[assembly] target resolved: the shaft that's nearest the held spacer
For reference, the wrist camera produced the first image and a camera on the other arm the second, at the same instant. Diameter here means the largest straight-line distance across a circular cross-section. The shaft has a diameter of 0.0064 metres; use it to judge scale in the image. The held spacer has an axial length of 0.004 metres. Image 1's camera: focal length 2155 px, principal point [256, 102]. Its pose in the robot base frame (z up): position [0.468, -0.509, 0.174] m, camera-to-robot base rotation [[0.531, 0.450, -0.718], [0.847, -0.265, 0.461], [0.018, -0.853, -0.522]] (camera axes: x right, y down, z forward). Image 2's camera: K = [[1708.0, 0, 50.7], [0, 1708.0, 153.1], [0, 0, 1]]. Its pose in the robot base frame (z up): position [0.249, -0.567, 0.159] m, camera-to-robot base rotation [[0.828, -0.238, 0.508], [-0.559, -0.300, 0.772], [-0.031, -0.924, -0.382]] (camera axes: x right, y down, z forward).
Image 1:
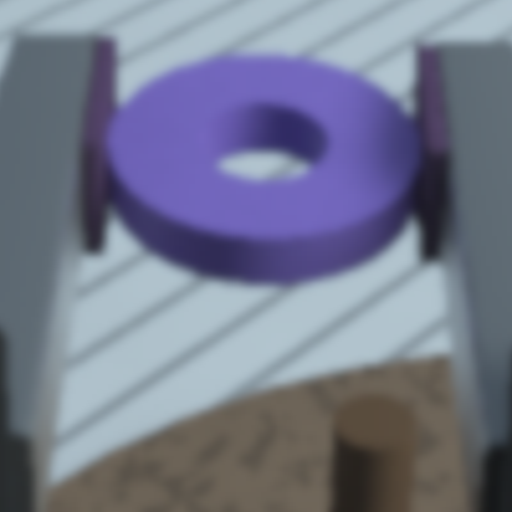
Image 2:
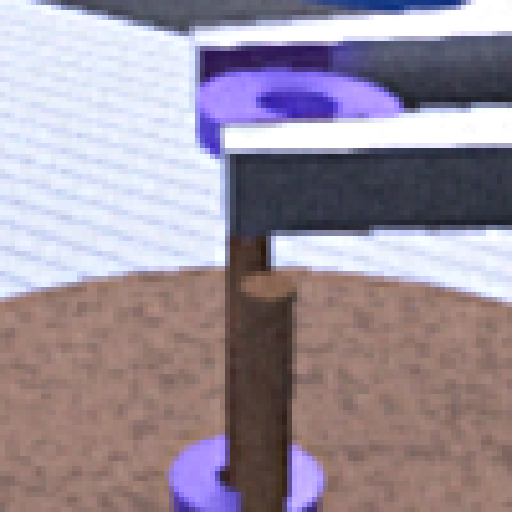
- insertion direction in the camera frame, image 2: [0.03, 0.92, 0.38]
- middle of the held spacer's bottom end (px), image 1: [262, 191]
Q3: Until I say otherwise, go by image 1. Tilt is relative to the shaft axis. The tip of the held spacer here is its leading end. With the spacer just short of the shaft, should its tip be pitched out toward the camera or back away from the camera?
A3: Out toward the camera
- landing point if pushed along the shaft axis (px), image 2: [290, 321]
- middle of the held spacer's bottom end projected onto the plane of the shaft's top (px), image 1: [257, 429]
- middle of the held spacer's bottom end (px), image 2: [294, 142]
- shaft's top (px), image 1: [375, 421]
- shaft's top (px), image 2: [268, 285]
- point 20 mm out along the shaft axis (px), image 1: [388, 202]
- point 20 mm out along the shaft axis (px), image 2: [271, 125]
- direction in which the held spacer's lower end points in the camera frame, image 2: [-0.03, 0.93, 0.37]
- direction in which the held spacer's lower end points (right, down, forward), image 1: [-0.03, 0.82, 0.57]
